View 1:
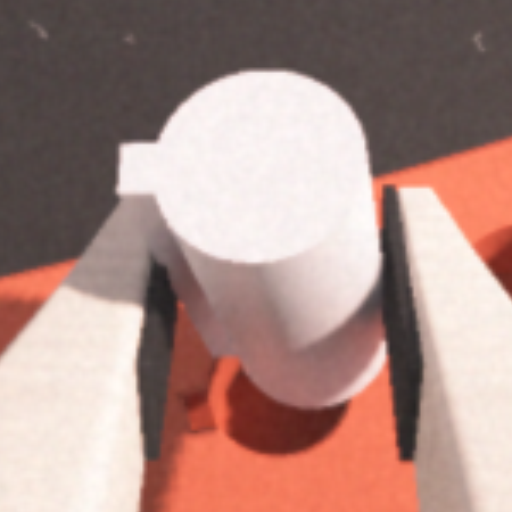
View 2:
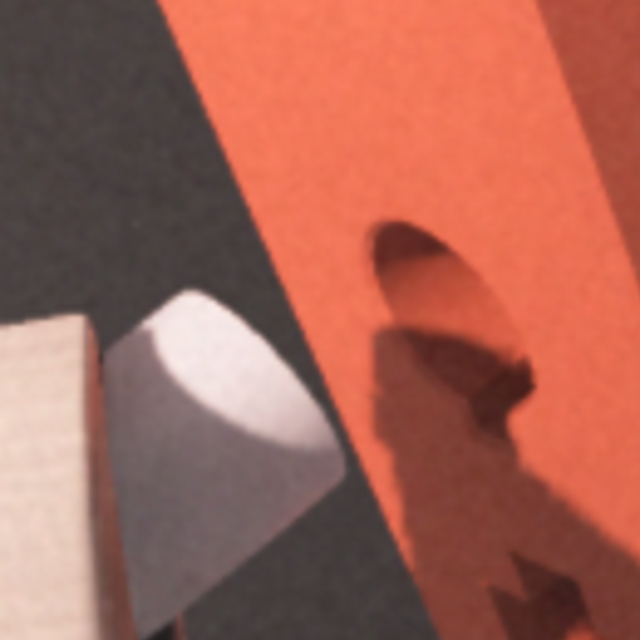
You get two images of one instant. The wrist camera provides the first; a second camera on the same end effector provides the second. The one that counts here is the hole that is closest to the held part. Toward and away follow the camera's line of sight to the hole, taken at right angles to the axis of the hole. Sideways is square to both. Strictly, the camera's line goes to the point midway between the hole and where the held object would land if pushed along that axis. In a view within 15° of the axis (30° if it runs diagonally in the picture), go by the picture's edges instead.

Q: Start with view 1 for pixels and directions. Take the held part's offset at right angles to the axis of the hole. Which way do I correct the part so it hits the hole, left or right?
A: left
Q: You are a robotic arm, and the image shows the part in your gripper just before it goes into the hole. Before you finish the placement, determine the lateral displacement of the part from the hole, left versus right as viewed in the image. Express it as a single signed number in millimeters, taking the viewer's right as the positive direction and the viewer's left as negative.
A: +4 mm
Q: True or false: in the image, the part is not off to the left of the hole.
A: True
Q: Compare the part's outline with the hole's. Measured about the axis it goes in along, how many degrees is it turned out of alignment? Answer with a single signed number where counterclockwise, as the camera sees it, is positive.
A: -17 degrees
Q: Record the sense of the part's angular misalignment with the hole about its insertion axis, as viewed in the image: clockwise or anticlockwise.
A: clockwise
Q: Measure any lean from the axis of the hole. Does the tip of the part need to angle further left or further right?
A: Further left
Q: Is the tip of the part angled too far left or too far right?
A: Too far right
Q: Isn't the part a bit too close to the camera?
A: No
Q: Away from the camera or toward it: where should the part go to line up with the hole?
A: Toward it
